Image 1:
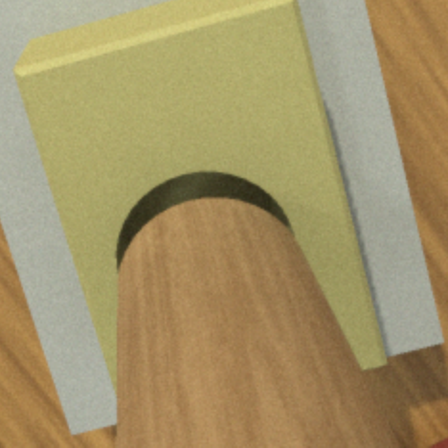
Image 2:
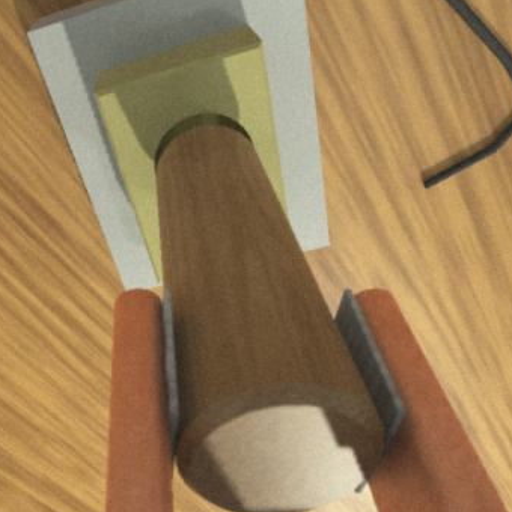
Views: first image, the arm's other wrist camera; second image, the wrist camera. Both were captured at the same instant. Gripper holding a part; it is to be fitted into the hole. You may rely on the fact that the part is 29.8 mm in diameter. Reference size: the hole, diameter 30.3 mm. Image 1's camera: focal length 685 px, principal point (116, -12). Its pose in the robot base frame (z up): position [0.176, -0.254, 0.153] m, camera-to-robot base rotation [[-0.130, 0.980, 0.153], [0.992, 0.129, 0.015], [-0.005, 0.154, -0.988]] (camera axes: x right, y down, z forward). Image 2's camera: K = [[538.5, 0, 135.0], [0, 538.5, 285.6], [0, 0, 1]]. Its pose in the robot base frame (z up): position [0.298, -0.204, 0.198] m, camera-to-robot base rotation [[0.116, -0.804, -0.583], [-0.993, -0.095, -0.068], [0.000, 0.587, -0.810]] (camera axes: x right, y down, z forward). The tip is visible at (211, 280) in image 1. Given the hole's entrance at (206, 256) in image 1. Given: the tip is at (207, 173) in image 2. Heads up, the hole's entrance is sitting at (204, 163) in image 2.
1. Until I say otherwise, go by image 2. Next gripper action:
It's lined up and straight, so guide it straight in.
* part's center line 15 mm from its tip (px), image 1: (226, 343)
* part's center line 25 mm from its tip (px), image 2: (217, 215)
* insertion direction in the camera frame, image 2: [0.00, -0.59, 0.81]
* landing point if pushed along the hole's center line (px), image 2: (204, 163)
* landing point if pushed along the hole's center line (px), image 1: (206, 256)
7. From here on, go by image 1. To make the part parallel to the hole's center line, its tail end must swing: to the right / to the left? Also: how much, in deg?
0°
